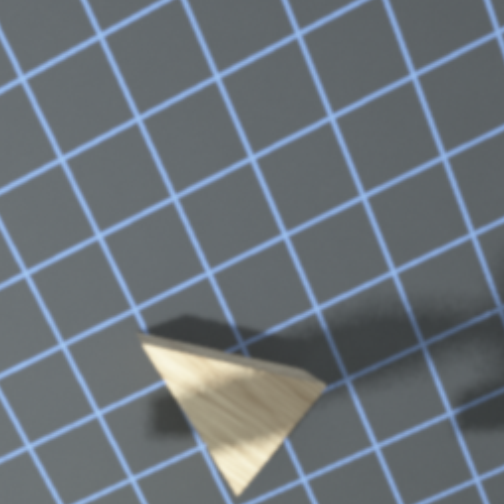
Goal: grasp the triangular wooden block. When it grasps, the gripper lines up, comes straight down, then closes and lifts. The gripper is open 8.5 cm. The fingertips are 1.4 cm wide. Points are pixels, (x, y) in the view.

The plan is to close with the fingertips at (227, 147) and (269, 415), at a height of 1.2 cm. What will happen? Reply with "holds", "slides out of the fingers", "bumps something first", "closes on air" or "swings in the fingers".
bumps something first
